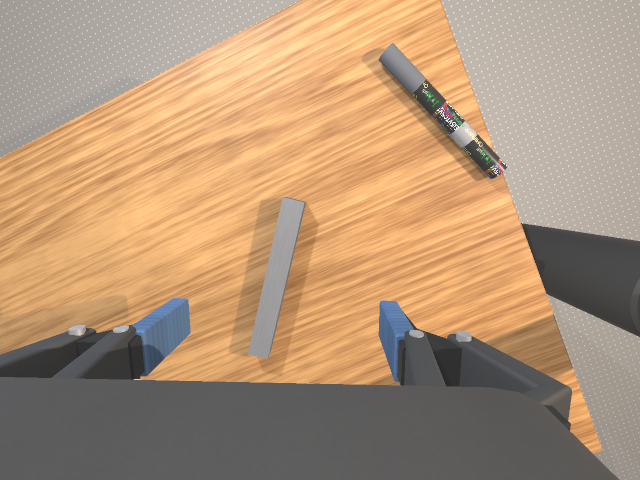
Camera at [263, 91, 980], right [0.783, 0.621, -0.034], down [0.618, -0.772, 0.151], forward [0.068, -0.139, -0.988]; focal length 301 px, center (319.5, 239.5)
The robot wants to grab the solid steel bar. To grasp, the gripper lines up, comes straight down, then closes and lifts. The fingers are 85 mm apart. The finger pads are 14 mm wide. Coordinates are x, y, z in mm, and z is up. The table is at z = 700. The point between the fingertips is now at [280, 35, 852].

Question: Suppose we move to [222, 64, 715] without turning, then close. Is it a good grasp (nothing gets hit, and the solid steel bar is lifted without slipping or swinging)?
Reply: No
